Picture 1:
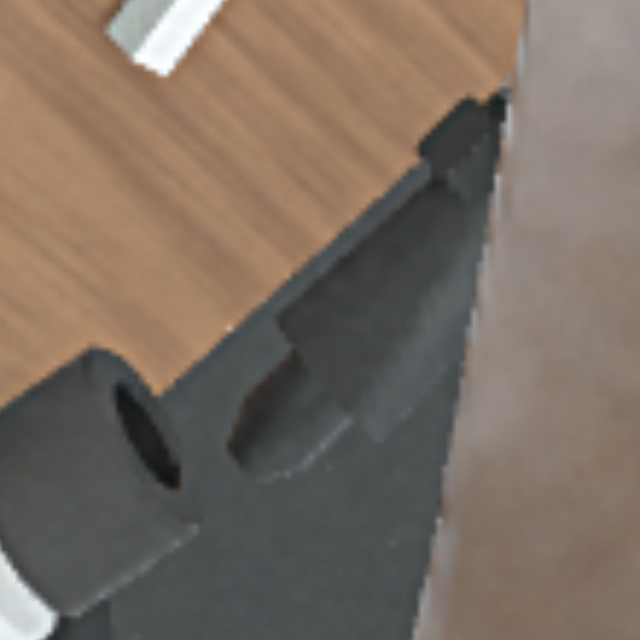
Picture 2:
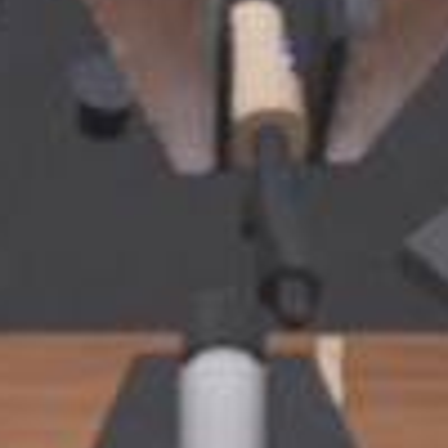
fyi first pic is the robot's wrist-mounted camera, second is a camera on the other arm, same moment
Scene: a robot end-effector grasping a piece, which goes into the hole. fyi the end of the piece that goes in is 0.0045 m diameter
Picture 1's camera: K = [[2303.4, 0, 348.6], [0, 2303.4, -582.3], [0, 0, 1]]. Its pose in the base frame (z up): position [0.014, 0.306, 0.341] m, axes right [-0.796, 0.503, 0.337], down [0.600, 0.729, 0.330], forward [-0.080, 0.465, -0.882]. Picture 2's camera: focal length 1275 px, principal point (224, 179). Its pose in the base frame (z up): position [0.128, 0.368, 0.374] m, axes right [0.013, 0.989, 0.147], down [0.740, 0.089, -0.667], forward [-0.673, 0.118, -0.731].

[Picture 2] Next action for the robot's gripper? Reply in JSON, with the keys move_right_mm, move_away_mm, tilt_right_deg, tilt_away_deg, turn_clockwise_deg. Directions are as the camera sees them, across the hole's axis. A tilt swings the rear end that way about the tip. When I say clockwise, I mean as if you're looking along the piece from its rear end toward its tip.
{"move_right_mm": -8.1, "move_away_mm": -5.1, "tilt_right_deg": 4, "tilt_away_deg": -12, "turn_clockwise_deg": 0}
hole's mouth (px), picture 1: (147, 435)
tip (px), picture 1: (241, 464)
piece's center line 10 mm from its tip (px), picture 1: (386, 320)
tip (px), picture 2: (294, 326)
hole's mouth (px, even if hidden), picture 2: (223, 310)
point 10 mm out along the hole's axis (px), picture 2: (223, 237)
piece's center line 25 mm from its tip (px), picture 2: (275, 186)
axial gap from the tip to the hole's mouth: 0.7 mm
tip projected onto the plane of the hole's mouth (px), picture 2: (294, 331)
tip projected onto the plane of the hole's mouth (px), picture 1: (229, 472)
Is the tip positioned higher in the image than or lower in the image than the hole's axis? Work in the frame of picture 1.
lower
